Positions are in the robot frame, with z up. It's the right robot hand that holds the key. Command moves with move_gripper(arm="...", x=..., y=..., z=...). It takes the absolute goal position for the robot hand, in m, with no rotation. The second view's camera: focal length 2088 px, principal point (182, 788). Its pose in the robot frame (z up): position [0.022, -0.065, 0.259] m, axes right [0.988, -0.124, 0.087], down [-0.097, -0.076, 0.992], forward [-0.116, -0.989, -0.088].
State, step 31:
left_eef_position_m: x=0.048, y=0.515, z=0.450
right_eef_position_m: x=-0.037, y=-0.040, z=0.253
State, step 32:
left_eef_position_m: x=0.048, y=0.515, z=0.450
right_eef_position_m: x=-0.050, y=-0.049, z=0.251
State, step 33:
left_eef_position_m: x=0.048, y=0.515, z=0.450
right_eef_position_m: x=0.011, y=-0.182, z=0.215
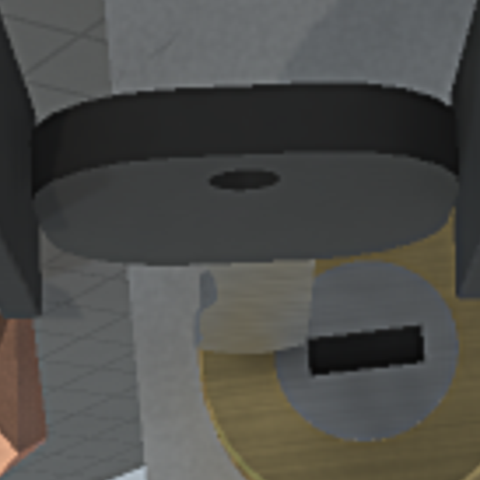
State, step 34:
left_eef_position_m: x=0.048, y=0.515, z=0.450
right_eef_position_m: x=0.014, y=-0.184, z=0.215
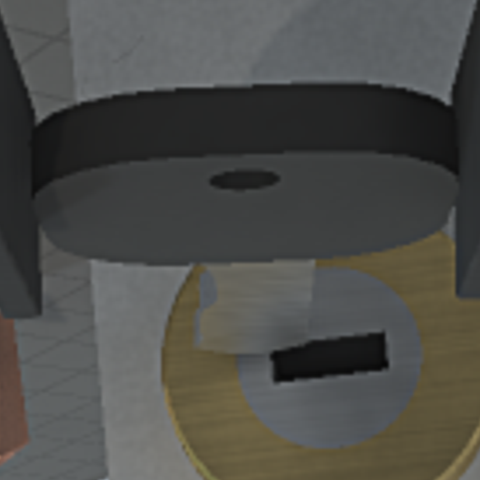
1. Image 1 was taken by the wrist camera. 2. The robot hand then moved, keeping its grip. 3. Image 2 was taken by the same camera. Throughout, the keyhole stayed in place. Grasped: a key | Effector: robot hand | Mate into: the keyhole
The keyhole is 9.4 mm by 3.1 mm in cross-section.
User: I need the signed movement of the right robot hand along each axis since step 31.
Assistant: x=0.051, y=-0.144, z=-0.038
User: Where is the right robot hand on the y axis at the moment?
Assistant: -0.184 m
